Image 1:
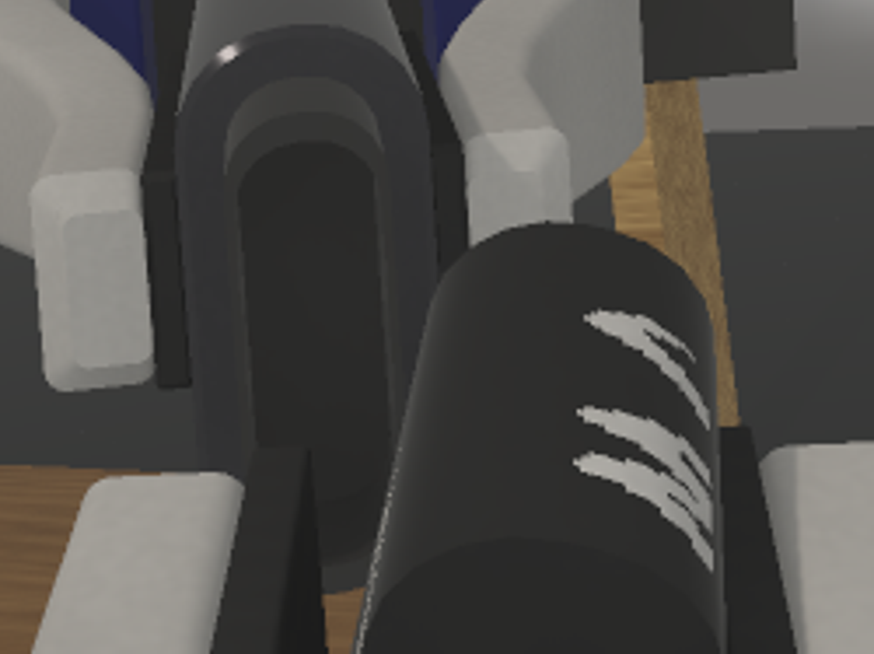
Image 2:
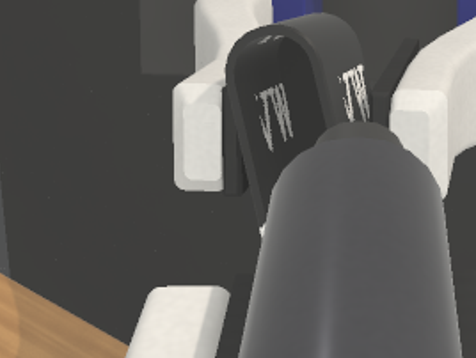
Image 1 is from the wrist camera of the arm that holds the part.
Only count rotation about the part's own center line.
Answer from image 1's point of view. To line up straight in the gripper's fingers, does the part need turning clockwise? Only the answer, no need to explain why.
No
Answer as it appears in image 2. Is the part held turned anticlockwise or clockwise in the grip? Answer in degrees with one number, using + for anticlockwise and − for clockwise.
+14
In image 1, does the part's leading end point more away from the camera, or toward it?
Away
